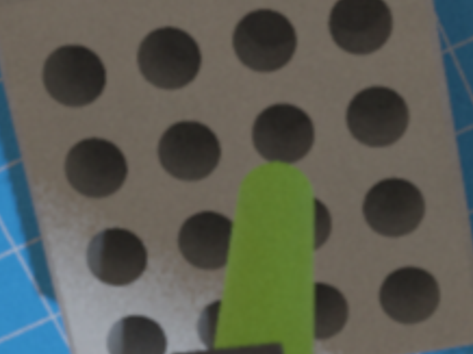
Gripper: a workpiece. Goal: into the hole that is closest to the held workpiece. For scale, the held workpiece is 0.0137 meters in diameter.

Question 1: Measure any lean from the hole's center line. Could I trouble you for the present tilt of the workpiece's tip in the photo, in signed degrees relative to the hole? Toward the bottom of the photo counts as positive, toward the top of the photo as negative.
-7°
